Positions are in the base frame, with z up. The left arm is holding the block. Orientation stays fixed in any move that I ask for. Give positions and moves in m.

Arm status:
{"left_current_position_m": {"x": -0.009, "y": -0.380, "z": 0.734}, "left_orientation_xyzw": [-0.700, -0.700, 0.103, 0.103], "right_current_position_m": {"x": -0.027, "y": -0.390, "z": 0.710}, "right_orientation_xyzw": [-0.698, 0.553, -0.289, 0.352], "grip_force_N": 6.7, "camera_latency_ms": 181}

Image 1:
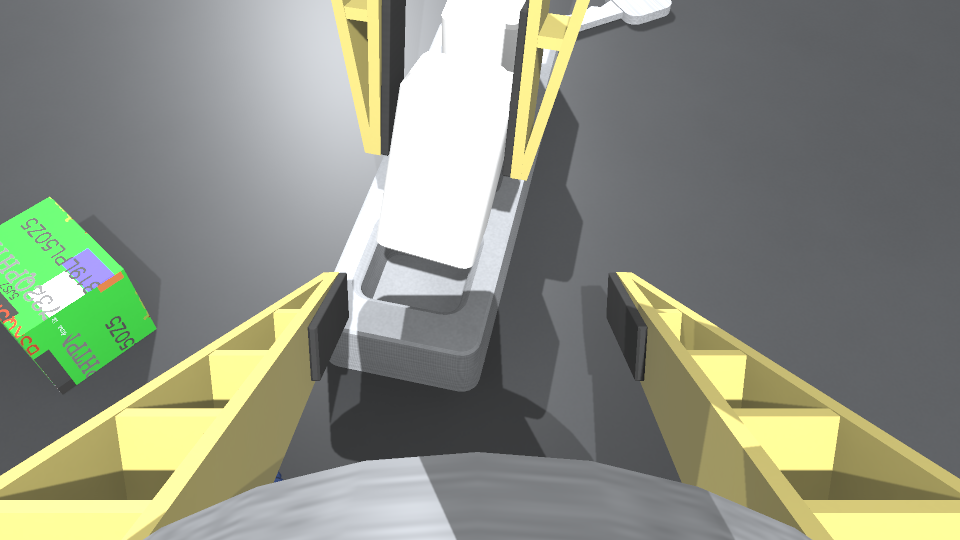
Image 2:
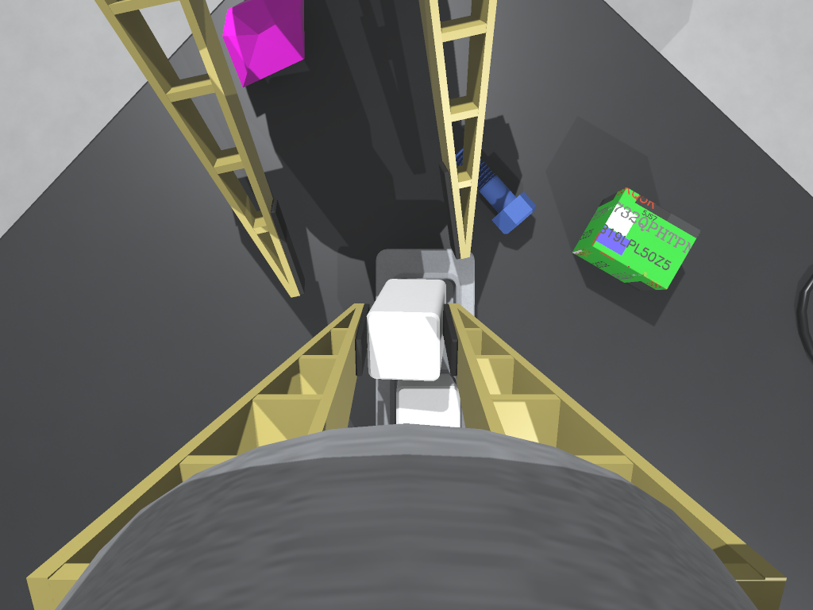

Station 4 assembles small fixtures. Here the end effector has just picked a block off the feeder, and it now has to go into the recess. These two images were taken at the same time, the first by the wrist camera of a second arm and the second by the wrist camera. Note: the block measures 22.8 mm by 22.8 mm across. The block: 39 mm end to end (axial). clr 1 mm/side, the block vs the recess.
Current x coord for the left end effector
-0.009 m
